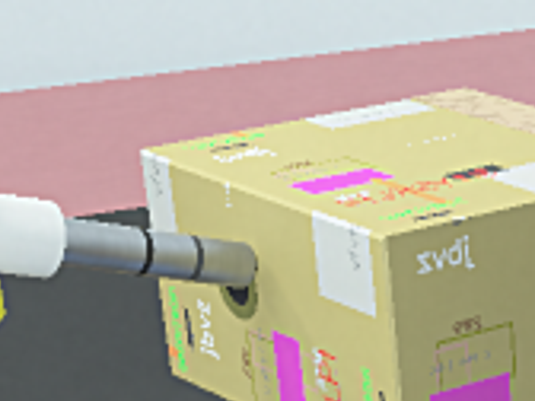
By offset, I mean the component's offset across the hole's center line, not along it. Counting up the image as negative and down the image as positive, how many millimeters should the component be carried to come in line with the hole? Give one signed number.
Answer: +1.8 mm
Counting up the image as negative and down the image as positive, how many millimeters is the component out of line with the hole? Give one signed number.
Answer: -1.8 mm
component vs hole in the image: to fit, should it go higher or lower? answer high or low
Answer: low
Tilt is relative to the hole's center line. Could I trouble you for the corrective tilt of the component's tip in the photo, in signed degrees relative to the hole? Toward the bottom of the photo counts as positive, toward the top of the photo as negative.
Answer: -18°
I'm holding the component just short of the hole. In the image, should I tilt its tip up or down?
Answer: Up
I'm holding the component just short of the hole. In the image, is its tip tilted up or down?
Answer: Down
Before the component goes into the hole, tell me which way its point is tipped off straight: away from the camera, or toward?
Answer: Away
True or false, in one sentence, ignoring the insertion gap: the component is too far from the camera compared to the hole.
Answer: False, it is not too far from the camera.
